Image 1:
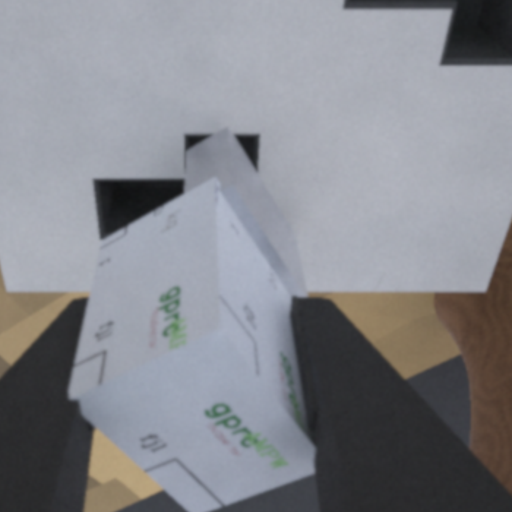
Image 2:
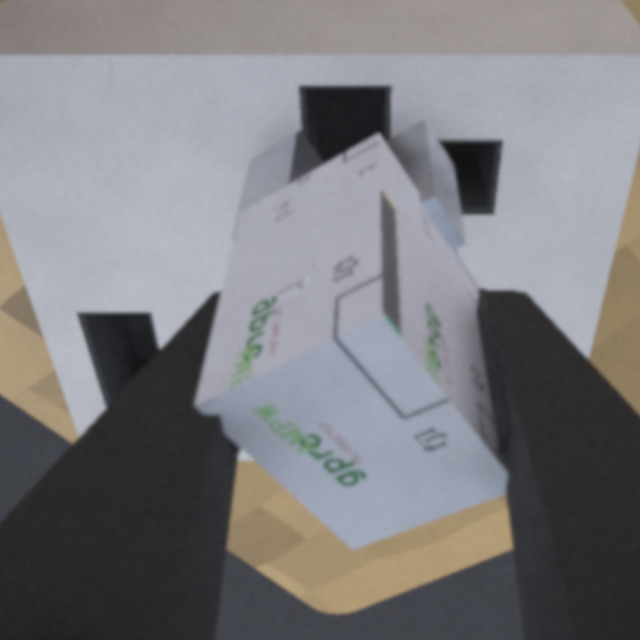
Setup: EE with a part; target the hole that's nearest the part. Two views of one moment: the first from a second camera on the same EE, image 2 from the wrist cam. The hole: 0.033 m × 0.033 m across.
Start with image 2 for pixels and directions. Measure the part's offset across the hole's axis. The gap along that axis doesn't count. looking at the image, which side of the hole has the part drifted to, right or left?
left

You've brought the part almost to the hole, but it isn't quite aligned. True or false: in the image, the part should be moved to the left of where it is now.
False

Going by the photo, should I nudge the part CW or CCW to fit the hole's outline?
Nudge it 32° CW.

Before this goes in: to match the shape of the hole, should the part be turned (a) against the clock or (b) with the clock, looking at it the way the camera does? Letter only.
b
